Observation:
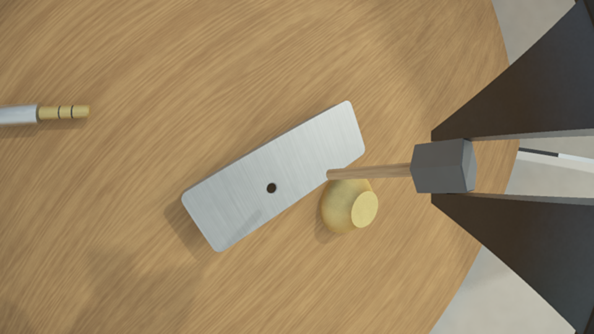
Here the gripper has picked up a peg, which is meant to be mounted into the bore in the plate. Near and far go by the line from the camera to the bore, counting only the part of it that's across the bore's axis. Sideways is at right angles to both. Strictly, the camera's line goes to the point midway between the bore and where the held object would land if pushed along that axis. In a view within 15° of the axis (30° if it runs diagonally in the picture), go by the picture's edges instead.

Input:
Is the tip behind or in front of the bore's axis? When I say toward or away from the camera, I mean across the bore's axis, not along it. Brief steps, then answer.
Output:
Tip at [329, 174], bore at [272, 188]
Gap along the axis ≈ 32.6 mm
Pushed straight in, it lands at [295, 164]
Its miss has a component of 12.9 px away from the viewer
Scale that way ≈ 1.52 px/mm
Offset = 12.9 / 1.52 = 8.5 mm
Final answer: Behind
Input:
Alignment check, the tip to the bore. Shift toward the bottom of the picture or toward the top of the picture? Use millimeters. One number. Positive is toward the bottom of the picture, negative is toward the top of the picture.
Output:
17.7
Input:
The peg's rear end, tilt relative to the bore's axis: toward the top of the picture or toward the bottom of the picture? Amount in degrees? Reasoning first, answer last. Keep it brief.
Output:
Tip at [329, 174]
50 mm back along its center line: [425, 168]
If it were straight, that would be at [419, 200]
The difference has a component of 32.6 px toward the top of the picture
At about 2.91 px/mm, that's 32.6 / 2.91 = 11.2 mm
Its rear end leans asin(11.2 / 50) = 13° that way, so its tip points toward the bottom of the picture
Final answer: 13° up
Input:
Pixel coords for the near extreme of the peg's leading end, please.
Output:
[326, 172]
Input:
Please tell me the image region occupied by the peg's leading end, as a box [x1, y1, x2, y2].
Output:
[325, 169, 333, 179]
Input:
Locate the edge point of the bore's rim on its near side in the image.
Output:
[267, 186]
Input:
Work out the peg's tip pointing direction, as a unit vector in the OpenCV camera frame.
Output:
[-0.57, 0.06, 0.82]
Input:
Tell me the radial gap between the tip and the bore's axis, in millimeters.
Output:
19.6
